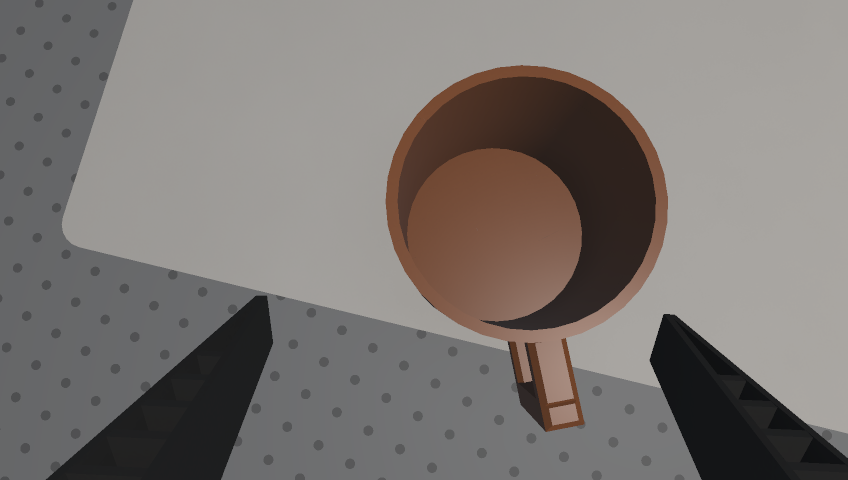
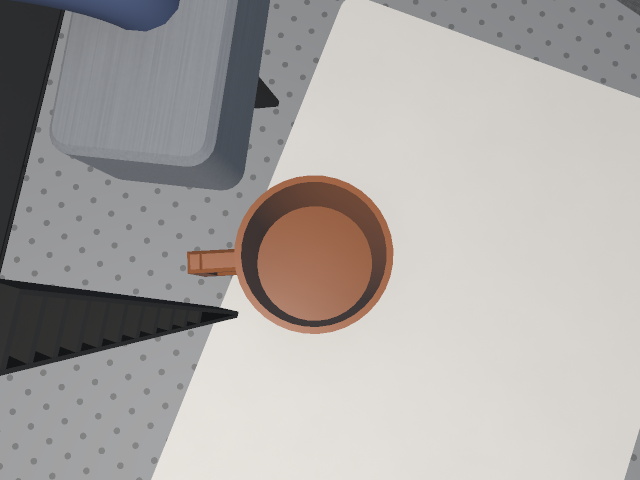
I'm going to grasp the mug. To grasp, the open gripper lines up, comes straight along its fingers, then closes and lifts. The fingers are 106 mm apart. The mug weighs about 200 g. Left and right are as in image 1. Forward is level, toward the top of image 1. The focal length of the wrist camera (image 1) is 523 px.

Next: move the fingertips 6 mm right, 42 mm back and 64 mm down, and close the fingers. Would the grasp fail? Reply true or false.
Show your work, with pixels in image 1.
Open fingertips: (330, 424) and (605, 437)
Their height above the table: 17 mm
Way in: clear.
Between the pads: nothing. They close 7 mm to the side of it.
Answer: true
